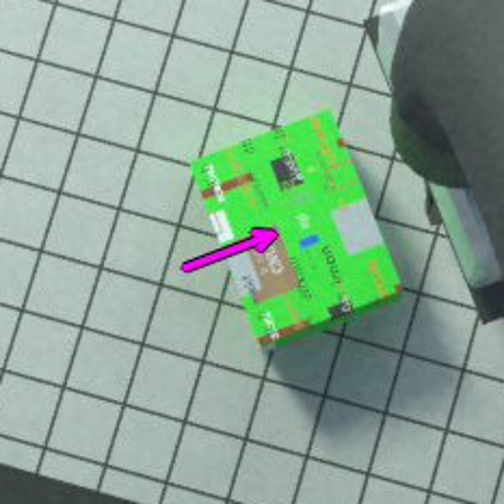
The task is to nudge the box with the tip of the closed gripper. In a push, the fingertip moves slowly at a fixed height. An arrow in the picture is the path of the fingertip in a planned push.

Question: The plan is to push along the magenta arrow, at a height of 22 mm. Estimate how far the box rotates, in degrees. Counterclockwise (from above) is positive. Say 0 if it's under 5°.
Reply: 0
